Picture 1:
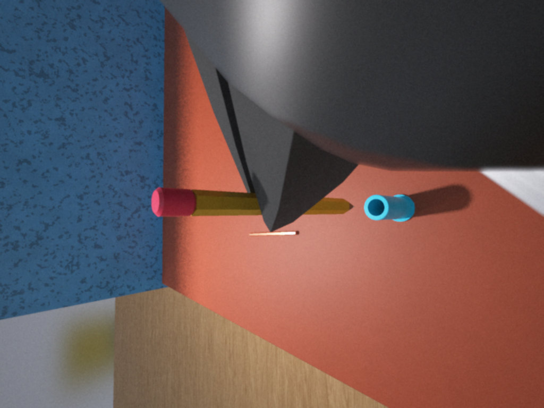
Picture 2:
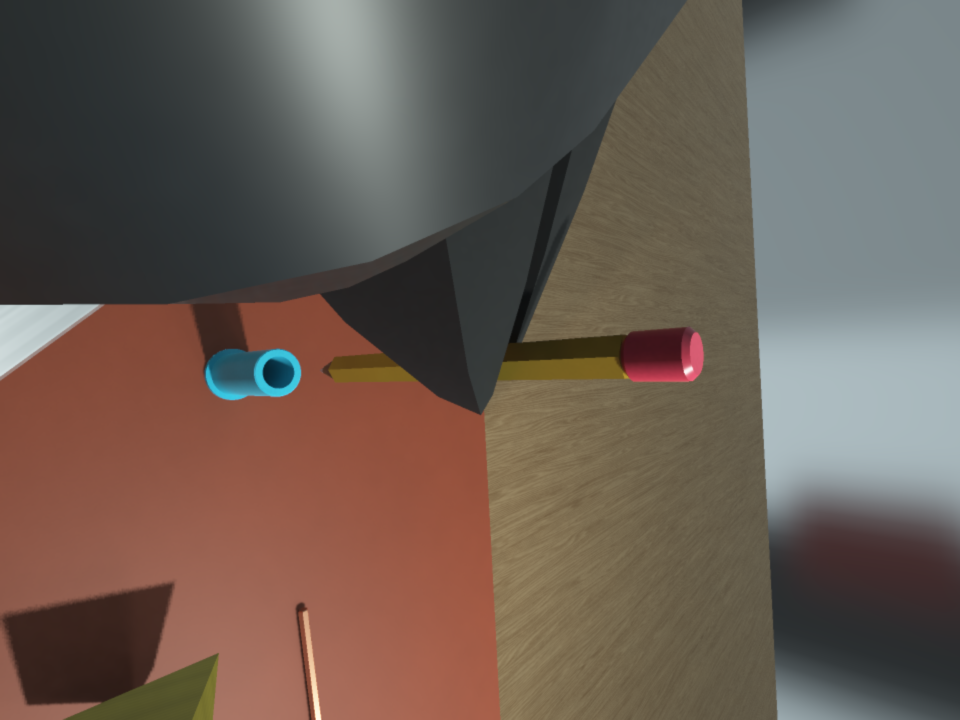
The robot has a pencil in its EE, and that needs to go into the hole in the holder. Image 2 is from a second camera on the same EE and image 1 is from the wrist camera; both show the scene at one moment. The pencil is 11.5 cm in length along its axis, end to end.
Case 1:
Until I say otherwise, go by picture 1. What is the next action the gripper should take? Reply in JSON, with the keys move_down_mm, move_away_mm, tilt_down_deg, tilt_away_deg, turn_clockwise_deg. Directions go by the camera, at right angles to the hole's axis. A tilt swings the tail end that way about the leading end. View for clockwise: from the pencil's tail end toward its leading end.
{"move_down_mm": 0.1, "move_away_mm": 0.1, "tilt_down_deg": 0, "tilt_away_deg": 0, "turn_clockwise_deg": 0}
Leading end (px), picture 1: (353, 206)
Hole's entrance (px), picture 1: (375, 207)
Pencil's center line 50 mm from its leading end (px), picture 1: (298, 205)
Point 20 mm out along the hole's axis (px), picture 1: (361, 207)
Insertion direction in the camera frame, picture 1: [0.74, 0.02, 0.67]
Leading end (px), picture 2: (321, 370)
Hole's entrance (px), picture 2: (278, 372)
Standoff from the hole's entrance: 29.6 mm
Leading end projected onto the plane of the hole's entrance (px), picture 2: (278, 372)
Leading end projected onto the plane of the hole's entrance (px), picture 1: (376, 207)
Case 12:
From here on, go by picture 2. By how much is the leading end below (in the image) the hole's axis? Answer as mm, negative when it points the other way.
-0.1
